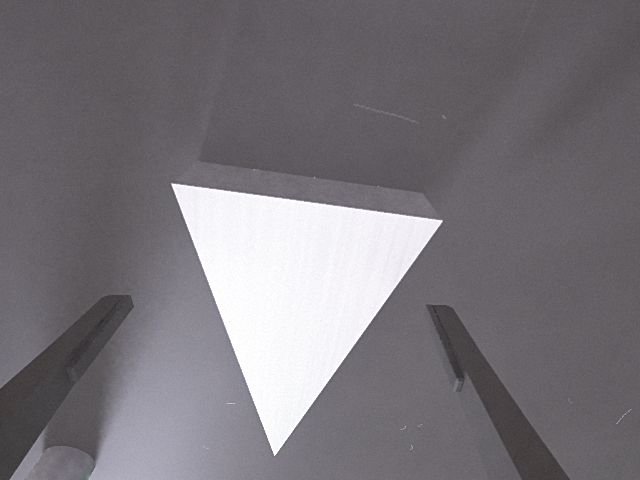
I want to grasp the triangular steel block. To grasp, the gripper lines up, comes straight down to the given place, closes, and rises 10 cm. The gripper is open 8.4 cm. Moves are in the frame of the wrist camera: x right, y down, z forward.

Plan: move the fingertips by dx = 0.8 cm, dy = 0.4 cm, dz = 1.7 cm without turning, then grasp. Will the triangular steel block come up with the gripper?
Yes.
